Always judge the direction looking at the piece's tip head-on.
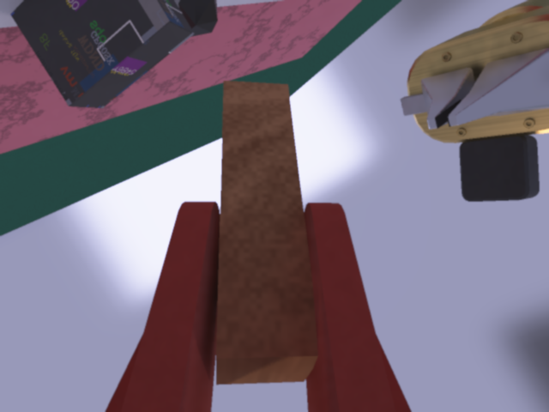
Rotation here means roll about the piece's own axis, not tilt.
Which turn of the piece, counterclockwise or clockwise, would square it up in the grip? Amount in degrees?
Clockwise, 5 degrees
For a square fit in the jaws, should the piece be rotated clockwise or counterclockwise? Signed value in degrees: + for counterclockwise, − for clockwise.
-5
